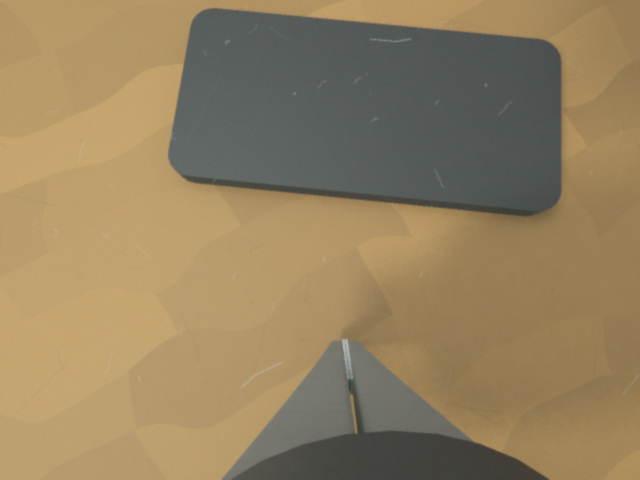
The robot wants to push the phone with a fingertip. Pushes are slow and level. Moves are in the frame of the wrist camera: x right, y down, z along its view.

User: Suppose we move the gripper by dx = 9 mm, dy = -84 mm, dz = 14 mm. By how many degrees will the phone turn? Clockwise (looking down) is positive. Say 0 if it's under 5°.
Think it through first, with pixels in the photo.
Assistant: The push goes from [344, 346] to [366, 118].
In the photo, it goes mostly up.
The center of mass is at [367, 110].
The push's line passes through the center of mass.
Pushing up, through the center of mass, slides it with almost no turn.
Answer: 0

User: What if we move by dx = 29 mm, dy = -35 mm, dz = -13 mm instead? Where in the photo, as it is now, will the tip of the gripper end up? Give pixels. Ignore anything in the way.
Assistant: [438, 247]
